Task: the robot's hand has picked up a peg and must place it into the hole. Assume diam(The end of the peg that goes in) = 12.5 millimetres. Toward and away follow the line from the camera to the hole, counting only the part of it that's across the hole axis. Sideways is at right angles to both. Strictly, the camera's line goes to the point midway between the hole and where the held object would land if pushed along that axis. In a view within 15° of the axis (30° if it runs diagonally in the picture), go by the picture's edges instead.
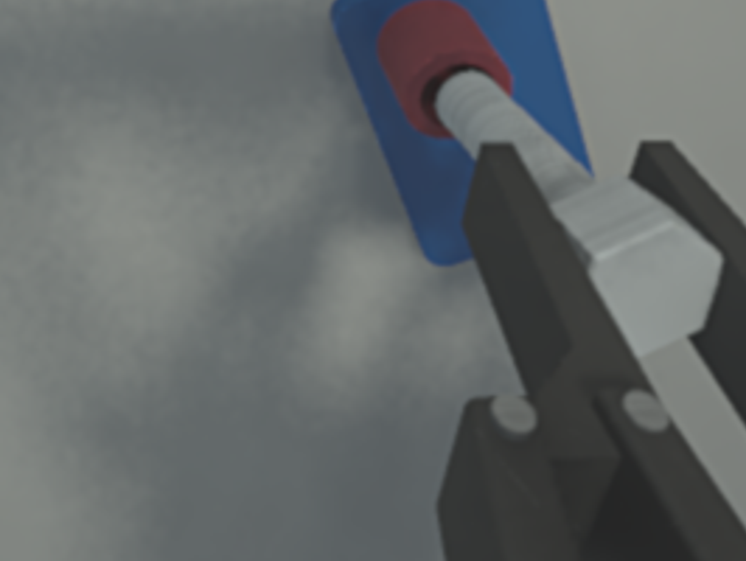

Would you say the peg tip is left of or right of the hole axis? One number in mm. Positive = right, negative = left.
1.0

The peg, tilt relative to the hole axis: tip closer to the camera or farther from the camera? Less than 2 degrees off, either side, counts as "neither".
farther
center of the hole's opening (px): (457, 95)
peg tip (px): (466, 100)
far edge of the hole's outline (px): (473, 121)
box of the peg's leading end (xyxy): [436, 72, 496, 128]
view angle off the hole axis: 41 degrees
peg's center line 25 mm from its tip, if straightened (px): (518, 187)
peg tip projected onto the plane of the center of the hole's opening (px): (459, 88)
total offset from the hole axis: 1.9 mm
